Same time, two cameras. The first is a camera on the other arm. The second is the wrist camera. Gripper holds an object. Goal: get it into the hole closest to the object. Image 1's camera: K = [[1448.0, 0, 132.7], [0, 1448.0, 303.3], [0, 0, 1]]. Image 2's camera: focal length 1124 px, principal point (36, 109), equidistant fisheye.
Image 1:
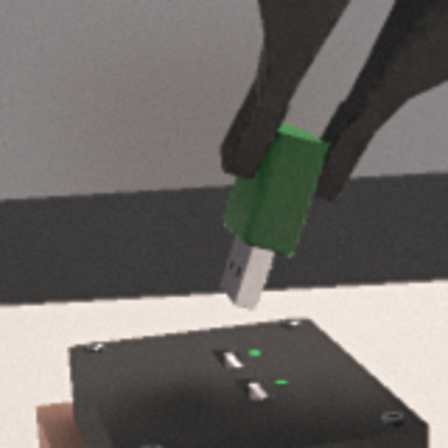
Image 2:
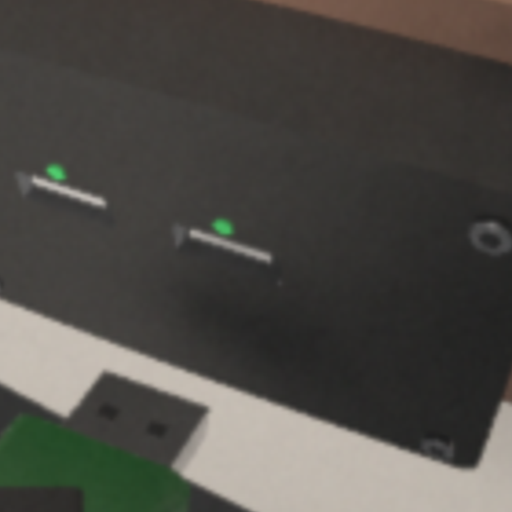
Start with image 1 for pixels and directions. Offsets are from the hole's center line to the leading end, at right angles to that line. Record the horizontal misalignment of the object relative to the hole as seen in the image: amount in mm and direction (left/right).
2.4 mm left
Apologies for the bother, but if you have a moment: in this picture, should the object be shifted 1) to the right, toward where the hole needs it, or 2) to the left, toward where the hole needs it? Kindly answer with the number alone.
1
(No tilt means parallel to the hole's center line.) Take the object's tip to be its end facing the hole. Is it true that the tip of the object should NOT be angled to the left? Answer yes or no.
yes
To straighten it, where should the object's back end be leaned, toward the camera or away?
It should be leaned toward the camera.
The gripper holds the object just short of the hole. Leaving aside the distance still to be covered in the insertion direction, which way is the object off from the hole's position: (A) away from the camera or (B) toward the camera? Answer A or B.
B
